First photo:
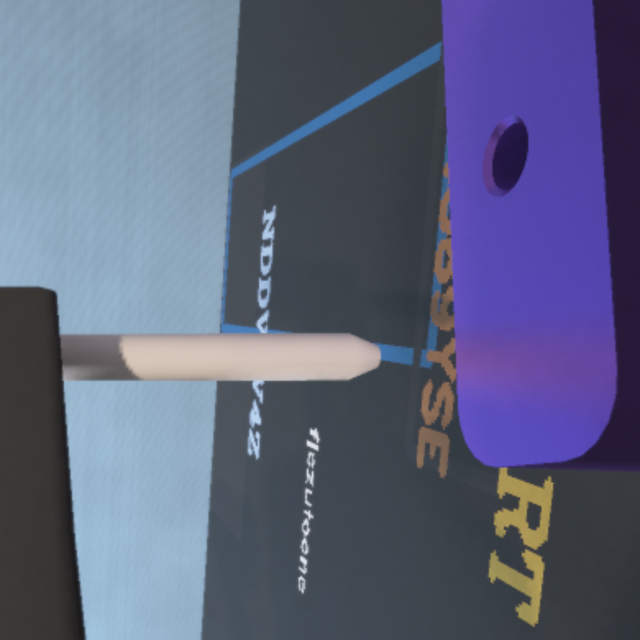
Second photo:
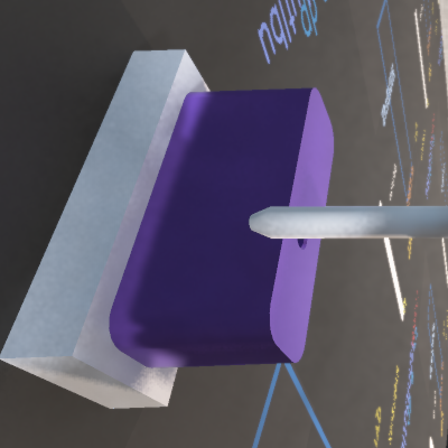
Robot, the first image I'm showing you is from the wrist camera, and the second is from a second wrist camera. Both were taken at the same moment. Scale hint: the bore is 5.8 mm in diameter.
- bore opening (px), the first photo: (504, 156)
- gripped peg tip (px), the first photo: (375, 356)
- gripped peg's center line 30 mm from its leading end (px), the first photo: (118, 357)
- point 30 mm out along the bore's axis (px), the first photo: (167, 148)
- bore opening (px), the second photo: (302, 234)
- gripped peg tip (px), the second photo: (252, 222)
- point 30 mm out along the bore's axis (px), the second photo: (436, 229)
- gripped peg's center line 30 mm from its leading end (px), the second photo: (425, 221)
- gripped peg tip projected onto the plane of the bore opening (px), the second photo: (246, 222)
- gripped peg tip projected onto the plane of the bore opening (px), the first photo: (384, 356)
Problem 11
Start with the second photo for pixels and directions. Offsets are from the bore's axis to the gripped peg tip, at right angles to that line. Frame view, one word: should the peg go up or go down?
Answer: down
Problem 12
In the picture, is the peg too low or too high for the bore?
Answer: It's too high in the picture.
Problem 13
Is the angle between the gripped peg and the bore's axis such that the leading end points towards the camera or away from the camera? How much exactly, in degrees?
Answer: away, 1°
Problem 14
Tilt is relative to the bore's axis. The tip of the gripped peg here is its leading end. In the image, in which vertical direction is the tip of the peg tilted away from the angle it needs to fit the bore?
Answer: Up
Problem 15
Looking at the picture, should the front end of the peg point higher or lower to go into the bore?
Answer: lower
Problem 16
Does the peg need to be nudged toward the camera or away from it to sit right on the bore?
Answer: Away from it
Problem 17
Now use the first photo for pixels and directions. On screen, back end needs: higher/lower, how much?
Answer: Higher, 2°
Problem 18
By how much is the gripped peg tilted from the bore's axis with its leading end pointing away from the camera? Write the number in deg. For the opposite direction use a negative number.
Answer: +1
